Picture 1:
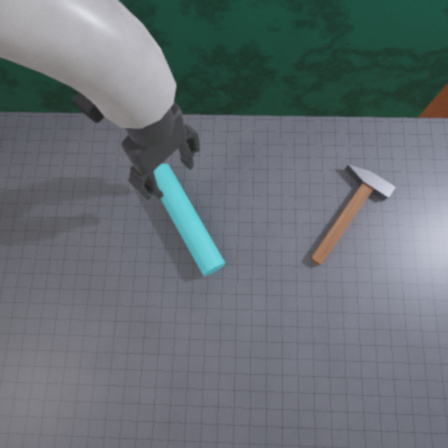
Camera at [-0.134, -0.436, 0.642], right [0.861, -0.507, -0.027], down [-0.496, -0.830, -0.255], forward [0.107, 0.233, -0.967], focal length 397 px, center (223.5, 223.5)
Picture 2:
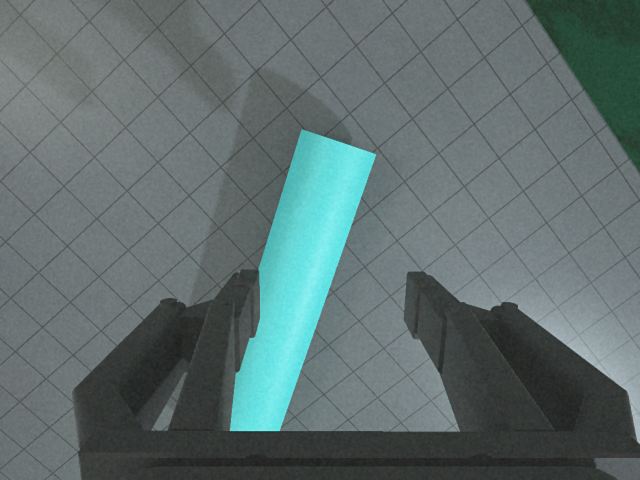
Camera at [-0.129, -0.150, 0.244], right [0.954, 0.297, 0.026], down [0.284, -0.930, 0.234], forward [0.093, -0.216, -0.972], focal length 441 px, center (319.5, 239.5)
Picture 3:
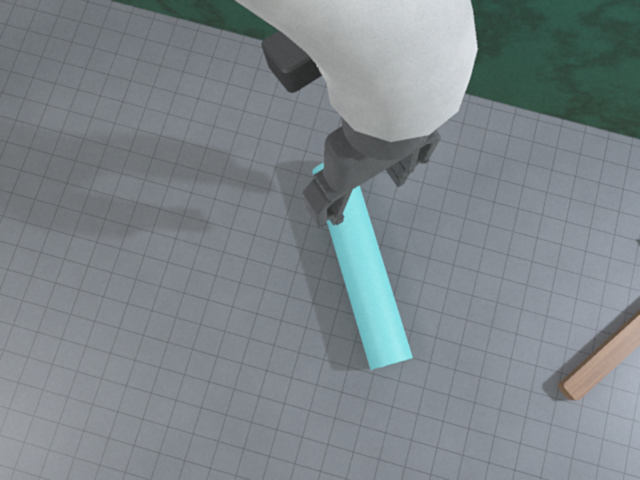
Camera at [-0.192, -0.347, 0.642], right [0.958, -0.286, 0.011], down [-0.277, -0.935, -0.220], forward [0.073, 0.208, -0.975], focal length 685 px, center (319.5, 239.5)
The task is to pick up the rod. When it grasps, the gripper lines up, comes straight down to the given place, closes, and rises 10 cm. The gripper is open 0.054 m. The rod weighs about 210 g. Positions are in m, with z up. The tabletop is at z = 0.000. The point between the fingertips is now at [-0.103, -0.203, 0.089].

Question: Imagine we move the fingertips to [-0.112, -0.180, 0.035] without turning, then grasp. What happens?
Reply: It slips out of the fingers as they lift.

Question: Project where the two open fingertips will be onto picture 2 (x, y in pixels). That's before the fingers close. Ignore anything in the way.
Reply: [266, 206] and [379, 208]

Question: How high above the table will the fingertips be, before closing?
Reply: 0.035 m
